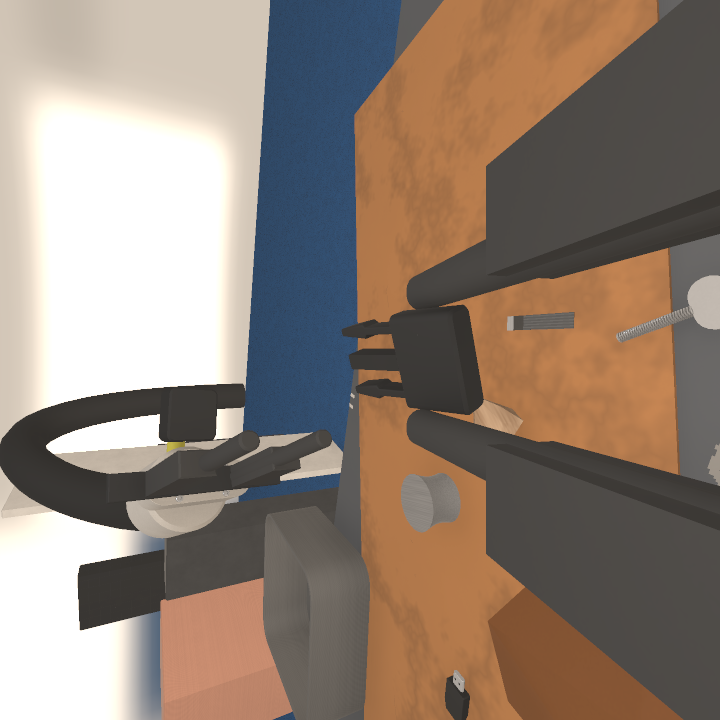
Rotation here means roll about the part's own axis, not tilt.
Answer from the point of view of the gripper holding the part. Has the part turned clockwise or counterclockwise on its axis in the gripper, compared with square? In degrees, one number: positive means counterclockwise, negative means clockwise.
+19
